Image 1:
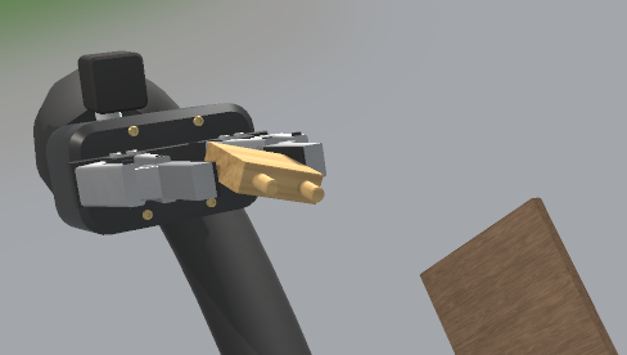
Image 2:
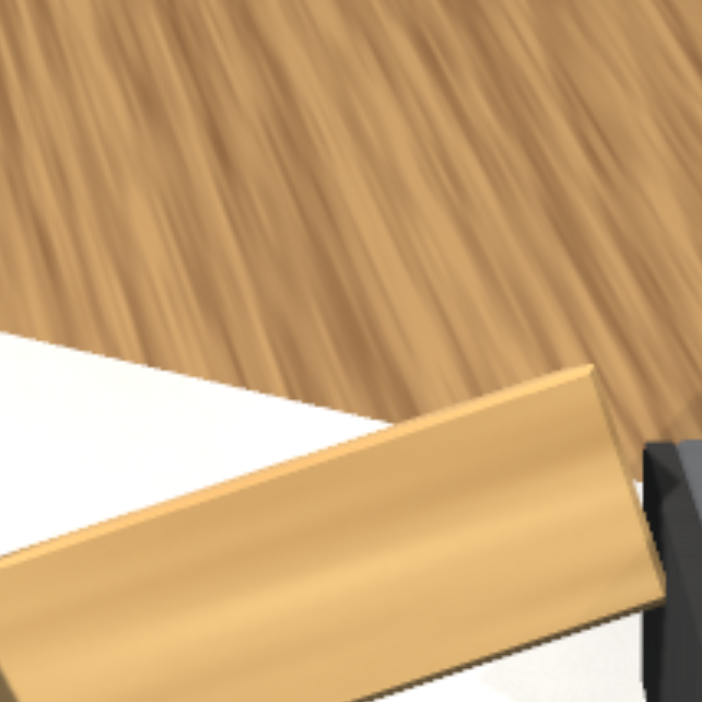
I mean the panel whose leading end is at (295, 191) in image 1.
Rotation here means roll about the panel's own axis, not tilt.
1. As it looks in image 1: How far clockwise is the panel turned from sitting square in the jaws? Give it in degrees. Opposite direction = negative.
+18
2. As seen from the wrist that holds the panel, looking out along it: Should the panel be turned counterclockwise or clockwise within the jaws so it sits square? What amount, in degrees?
Clockwise, 18°
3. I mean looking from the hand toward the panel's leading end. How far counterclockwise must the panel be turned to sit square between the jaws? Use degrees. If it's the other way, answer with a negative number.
-18
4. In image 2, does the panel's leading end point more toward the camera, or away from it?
Away
